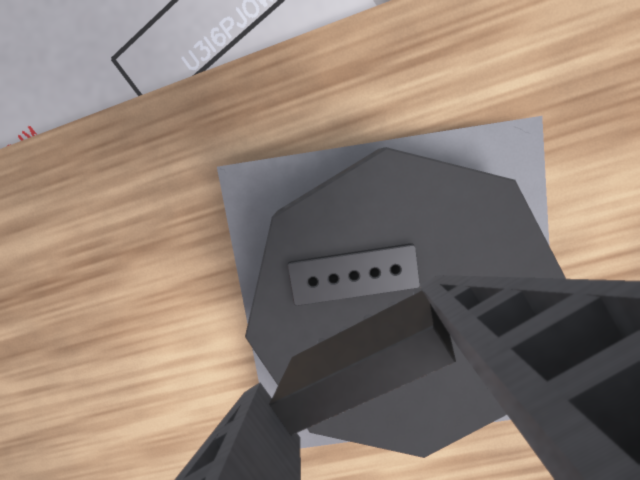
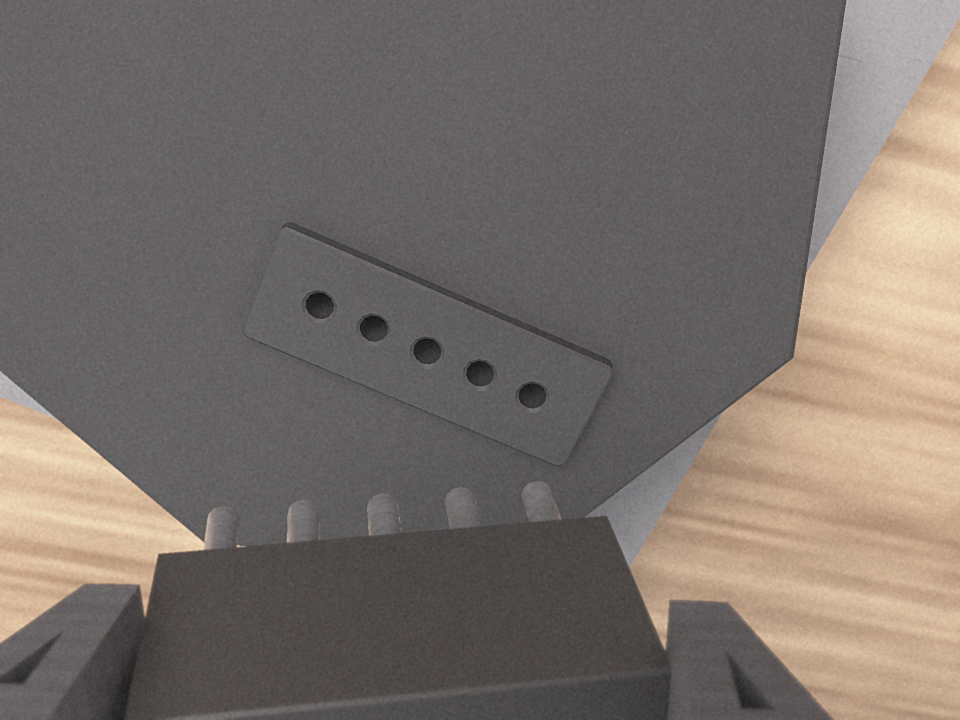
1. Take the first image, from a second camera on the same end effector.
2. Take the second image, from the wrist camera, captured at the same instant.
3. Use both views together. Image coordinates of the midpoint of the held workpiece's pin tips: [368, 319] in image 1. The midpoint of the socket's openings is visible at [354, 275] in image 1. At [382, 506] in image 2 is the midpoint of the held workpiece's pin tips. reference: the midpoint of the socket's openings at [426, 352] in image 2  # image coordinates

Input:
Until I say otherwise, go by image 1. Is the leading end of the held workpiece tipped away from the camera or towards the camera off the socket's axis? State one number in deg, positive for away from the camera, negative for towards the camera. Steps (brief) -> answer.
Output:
Leading end at [368, 319]
30 mm back along its center line: [357, 378]
If it were straight, that would be at [384, 370]
The difference has a component of 1.7 px away from the camera
At about 4.3 px/mm, that's 1.7 / 4.3 = 0.4 mm
Its tail end leans asin(0.4 / 30) = 1° that way, so its leading end points towards the camera
So: -1

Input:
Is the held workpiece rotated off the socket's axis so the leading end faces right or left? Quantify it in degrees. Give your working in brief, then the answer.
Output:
Leading end at [368, 319]
30 mm back along its center line: [357, 378]
If it were straight, that would be at [384, 370]
The difference has a component of 27.6 px left
At about 4.64 px/mm, that's 27.6 / 4.64 = 5.9 mm
Its tail end leans asin(5.9 / 30) = 11° that way, so its leading end points right
So: right, 11°

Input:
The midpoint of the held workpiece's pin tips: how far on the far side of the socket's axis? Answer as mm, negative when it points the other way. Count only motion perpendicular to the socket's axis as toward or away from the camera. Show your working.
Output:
Image 1: leading end at [368, 319], socket at [354, 275]
Image 2: leading end at [382, 506], socket at [426, 352]
Let g be the gap along the axis, d the offset away from image 1's camera, and s the offset to the right in image 1
s ≈ 0.6 mm
In image 1 it looks 12.9 mm out along the axis: 0.28 g + 0.96 d - 0.01 s = 12.9
In image 2 it looks 16.4 mm out along the axis: 0.41 g - 0.91 d - 0.02 s = 16.4
Solving: g = 42.4 mm, d = 1.1 mm
So: 1.1

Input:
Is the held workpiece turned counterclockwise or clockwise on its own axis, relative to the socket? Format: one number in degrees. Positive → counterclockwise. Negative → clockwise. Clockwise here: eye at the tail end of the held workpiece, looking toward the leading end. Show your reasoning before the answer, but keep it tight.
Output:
Across its leading end, its midline runs from [318, 345] to [423, 291]
Matched to the socket, that would run from [309, 323] to [432, 315]
So it's rolled about 24° counterclockwise
So: 24

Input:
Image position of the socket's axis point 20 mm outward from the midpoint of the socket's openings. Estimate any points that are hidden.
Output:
[358, 291]

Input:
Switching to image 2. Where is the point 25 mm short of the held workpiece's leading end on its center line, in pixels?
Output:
[400, 673]

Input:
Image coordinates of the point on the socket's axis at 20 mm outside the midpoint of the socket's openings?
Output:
[410, 417]

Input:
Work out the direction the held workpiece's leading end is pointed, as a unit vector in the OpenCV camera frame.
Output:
[-0.14, -0.44, 0.89]

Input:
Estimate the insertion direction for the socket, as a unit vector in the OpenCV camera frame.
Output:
[0.06, -0.40, 0.91]

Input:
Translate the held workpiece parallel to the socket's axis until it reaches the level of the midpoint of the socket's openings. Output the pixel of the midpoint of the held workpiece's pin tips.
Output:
[425, 344]

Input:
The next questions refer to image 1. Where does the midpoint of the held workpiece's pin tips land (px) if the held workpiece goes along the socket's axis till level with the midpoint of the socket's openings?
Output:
[356, 278]

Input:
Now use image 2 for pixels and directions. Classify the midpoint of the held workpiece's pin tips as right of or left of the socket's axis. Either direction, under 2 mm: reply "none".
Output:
none

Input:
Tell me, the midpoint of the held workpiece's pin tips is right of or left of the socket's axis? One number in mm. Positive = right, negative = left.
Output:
-0.5
